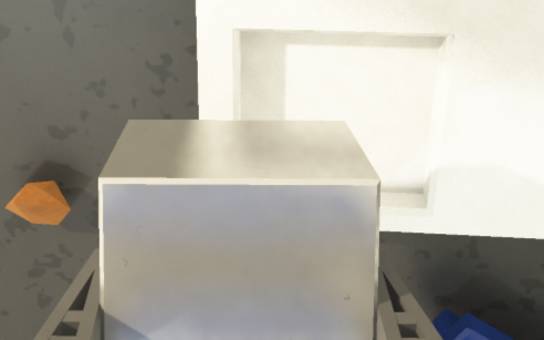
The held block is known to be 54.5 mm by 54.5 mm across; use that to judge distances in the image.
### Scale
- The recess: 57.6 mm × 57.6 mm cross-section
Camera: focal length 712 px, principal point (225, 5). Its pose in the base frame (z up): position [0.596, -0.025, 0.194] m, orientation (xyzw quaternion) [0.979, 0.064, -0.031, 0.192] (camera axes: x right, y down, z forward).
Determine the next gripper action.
Swing the held block's tail end 5 deg left and 16 deg away from the camera, pivoting on its leading end. Shift the held block 27 mm right and 9 mm towards the camera. Then slide it straight in.
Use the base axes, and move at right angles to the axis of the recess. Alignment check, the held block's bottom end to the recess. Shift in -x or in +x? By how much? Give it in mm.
+x, 26 mm
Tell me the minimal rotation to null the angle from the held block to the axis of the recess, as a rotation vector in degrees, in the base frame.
[16, -3, 0]
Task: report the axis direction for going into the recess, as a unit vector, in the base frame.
[0.00, 0.00, -1.00]
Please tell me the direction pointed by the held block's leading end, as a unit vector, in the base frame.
[-0.05, -0.28, -0.96]
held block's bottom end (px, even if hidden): (236, 222)
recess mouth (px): (336, 126)
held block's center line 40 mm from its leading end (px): (238, 303)
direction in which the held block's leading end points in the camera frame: [0.00, -0.10, 0.99]
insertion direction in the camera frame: [0.08, -0.37, 0.92]
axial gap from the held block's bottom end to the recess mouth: 32 mm
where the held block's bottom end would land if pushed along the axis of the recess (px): (243, 151)
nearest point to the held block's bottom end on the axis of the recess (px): (344, 195)
